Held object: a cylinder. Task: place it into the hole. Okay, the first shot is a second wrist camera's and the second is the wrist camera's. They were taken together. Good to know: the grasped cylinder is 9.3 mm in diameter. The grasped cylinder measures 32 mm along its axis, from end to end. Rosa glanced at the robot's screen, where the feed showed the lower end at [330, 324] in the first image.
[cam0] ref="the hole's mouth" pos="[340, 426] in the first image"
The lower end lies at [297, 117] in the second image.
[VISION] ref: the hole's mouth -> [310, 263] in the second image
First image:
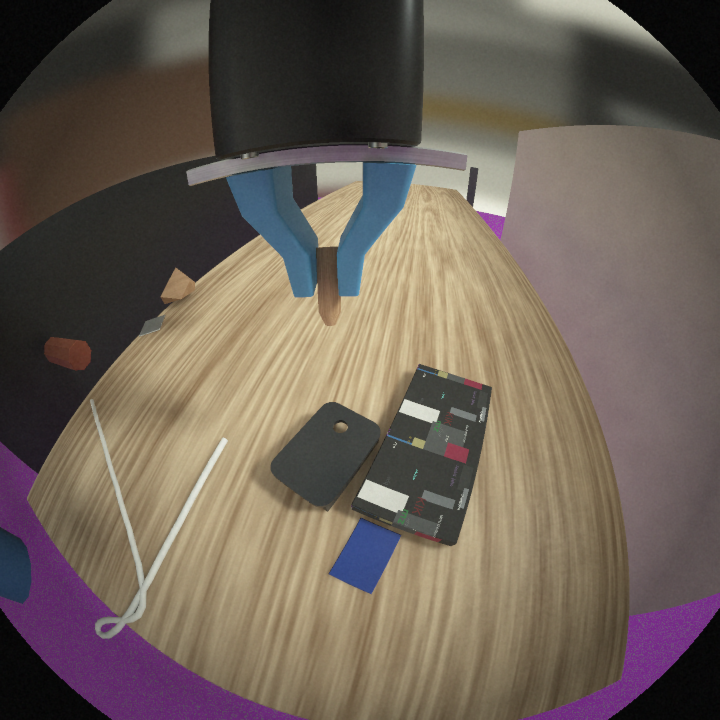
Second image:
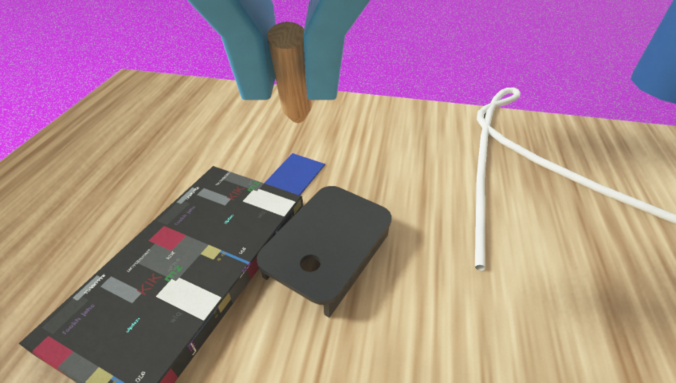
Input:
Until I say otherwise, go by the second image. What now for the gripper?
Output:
Tilt the cylinder's rear end 19° away from the viewer, pivoting on its lower end. Then slide it straight in.
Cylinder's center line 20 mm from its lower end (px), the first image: [328, 276]
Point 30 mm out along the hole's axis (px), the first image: [337, 396]
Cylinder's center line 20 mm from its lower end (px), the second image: [291, 71]
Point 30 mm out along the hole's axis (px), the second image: [306, 219]
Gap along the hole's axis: 78.1 mm
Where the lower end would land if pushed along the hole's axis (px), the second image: [310, 263]
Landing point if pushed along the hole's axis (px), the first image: [340, 426]

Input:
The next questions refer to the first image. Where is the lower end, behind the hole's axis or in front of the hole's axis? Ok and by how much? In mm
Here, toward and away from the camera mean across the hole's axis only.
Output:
0.1 mm behind
